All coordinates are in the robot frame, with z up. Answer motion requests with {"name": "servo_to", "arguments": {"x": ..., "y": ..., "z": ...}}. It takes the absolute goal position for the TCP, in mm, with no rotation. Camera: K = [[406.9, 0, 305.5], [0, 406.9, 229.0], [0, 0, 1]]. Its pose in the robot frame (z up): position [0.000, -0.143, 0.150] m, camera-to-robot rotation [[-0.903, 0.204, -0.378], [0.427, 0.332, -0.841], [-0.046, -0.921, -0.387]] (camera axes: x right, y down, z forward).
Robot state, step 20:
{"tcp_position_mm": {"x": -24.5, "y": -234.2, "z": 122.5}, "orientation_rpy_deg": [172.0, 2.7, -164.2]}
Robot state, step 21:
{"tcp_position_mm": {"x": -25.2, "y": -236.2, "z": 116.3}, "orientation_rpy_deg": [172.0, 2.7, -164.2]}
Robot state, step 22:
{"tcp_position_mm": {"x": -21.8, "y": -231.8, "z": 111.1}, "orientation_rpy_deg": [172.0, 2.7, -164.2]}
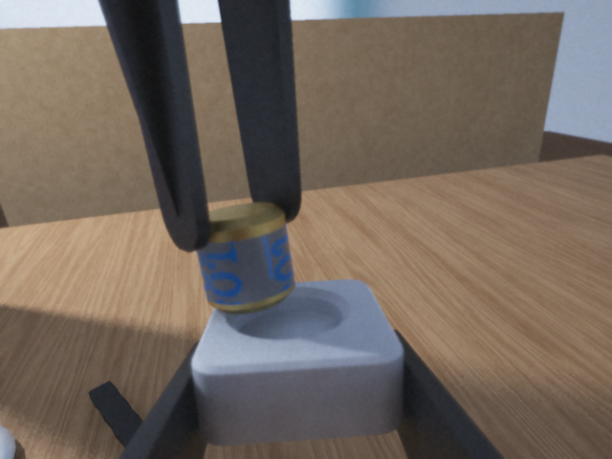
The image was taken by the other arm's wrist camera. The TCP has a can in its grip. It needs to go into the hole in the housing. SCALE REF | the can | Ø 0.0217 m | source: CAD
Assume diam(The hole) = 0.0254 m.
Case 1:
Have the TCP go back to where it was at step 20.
{"name": "servo_to", "arguments": {"x": -24.5, "y": -234.2, "z": 122.5}}
